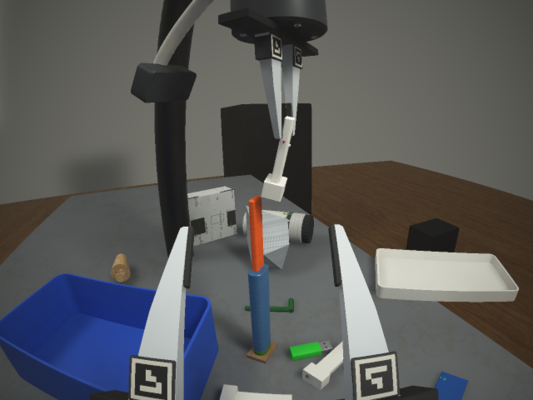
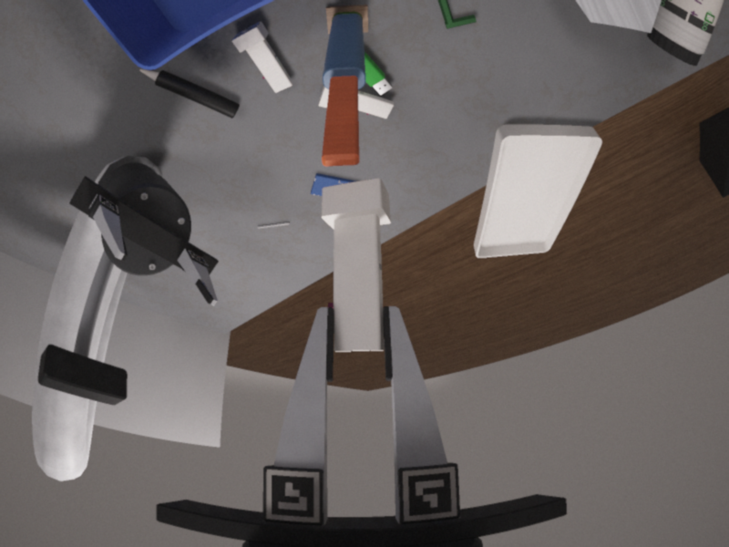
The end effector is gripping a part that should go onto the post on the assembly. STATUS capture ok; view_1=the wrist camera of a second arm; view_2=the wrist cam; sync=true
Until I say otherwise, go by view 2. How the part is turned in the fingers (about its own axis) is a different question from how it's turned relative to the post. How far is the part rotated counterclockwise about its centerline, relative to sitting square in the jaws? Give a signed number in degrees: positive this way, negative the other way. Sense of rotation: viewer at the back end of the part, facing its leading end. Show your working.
Across its leading end, its midline runs from (328, 195) to (385, 186)
Square in the fingers, that would run from (326, 191) to (386, 190)
So it's rolled about 17° counterclockwise
=> 17

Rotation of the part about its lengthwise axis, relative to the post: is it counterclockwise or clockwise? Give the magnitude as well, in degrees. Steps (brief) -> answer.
Across its leading end, its midline runs from (328, 195) to (385, 186)
Matched to the post, that would run from (326, 192) to (386, 190)
So it's rolled about 15° counterclockwise
=> counterclockwise, 15°

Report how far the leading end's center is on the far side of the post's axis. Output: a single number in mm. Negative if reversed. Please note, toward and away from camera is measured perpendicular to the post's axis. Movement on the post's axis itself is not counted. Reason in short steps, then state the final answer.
View 2: leading end at (356, 191), post at (340, 162)
View 1: leading end at (272, 194), post at (255, 197)
Let g be the gap along the axis, d the offset away from view 2's camera, and s the offset to the right in view 2
s ≈ 6.0 mm
In view 2 it looks 10.7 mm out along the axis: 0.67 g + 0.74 d - 0.03 s = 10.7
In view 1 it looks 2.1 mm out along the axis: 0.96 g - 0.15 d + 0.24 s = 2.1
Solving: g = 2.6 mm, d = 12.3 mm
=> 12.3

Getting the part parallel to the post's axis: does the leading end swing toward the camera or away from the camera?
away

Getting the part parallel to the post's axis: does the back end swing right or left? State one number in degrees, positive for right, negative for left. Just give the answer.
-1

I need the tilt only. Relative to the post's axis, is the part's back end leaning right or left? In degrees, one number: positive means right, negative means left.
1
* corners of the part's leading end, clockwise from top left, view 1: (266, 187), (284, 191), (280, 202), (260, 197)
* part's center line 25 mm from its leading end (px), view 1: (279, 163)
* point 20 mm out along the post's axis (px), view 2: (339, 204)
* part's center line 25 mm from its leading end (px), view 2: (357, 253)
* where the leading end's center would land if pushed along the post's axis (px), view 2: (356, 186)
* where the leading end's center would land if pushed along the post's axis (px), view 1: (272, 197)
